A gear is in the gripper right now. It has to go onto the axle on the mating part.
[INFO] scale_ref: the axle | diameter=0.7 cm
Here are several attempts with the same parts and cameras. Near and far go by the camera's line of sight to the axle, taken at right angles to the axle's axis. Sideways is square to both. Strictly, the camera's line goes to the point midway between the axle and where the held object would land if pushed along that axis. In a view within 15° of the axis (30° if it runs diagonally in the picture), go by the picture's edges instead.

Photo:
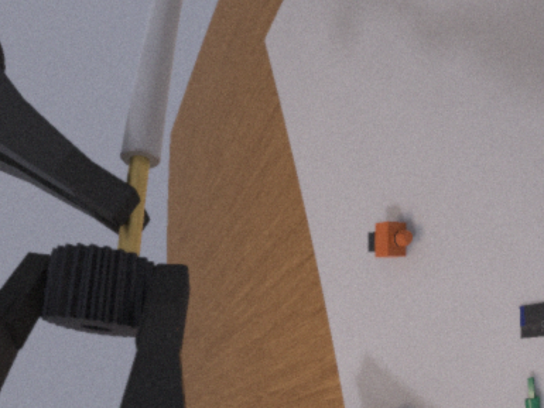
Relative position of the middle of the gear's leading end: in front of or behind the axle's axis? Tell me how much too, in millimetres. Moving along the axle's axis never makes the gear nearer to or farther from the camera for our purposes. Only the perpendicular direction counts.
In front, 1 mm

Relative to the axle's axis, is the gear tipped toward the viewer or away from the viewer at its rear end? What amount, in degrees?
Toward, 3 degrees

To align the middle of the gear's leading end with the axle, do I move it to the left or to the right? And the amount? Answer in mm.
Right, 7 mm
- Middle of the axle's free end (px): (128,253)
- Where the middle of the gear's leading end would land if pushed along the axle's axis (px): (106,249)

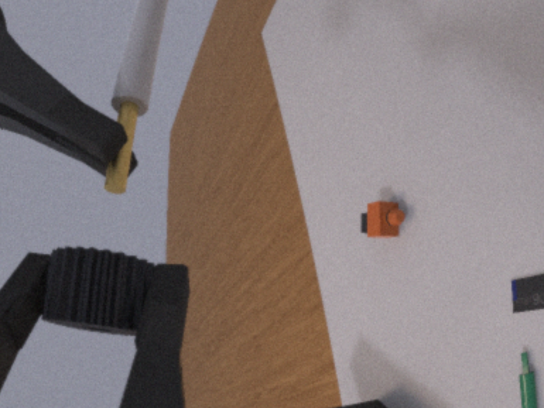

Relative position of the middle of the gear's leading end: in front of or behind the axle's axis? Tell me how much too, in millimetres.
0 mm

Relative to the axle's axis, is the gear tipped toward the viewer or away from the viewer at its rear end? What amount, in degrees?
0 degrees

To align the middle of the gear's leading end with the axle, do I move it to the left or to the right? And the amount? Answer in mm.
0 mm
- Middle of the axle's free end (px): (114,189)
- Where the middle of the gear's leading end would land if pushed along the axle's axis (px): (114,189)

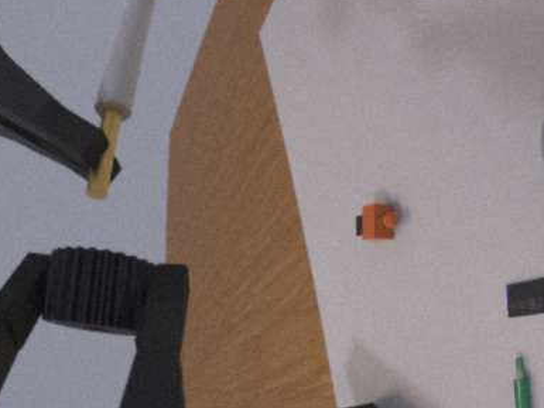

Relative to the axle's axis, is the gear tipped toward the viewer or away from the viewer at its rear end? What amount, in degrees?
0 degrees

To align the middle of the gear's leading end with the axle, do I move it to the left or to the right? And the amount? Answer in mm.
Left, 6 mm
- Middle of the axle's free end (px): (96,195)
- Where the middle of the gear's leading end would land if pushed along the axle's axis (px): (113,196)
